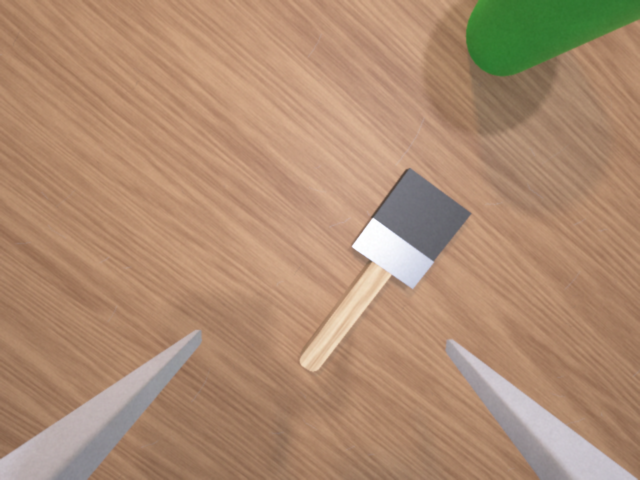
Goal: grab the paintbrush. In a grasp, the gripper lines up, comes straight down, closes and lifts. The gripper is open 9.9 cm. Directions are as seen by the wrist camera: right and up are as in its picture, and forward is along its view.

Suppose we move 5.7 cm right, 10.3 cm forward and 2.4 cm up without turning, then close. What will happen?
It's held firmly, and lifts cleanly.

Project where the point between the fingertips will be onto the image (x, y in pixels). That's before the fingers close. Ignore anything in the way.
[393, 260]

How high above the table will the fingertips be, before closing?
0.7 cm

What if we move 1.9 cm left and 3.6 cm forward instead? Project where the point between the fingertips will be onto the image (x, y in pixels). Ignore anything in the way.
[287, 315]

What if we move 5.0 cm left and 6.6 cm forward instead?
[243, 302]
